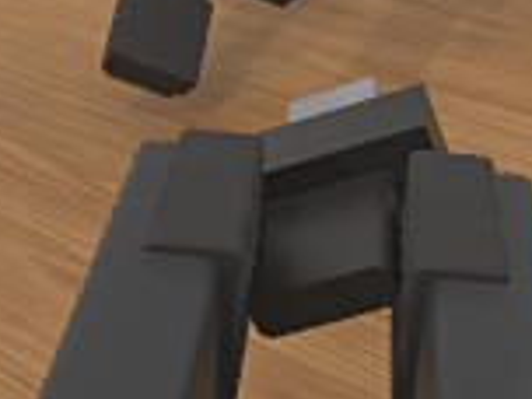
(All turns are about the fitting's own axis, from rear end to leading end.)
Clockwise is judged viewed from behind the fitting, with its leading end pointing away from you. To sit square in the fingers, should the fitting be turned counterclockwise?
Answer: No
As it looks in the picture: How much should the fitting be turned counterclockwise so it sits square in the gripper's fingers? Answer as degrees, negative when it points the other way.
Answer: -24.4
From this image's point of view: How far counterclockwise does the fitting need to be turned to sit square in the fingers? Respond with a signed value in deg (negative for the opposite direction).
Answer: -24.4
